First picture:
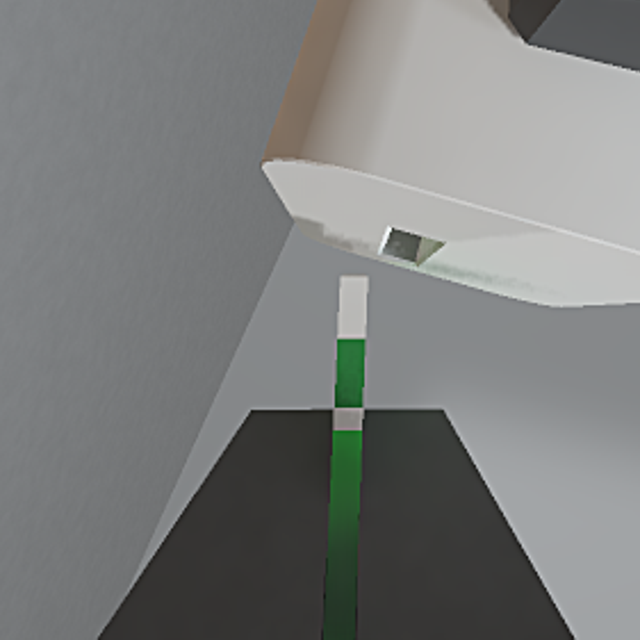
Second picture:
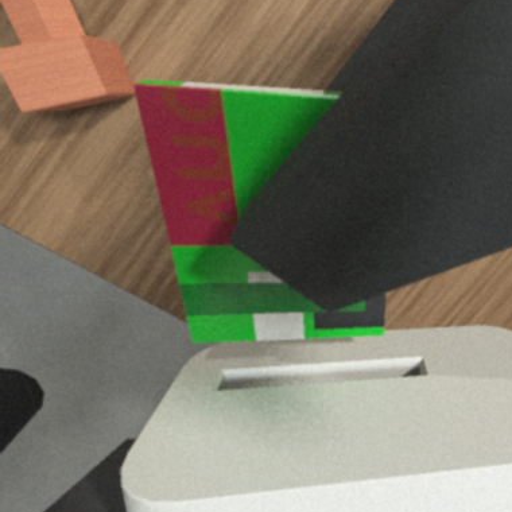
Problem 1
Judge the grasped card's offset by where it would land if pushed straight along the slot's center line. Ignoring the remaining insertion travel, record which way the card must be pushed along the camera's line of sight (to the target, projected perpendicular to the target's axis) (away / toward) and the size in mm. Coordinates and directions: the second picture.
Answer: Toward, 4.0 mm

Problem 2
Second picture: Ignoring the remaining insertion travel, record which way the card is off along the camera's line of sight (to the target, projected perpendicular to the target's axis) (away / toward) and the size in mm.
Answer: Away, 4.0 mm

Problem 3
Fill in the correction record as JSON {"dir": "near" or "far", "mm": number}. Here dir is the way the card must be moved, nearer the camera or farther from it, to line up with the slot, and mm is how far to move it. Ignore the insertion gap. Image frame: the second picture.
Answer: {"dir": "near", "mm": 4.0}

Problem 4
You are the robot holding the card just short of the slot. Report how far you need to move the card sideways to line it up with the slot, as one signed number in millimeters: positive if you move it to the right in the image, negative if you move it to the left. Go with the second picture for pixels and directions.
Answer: +3.9 mm

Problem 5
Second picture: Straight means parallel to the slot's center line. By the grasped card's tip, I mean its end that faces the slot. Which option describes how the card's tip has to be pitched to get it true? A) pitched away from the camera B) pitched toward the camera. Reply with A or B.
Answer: B
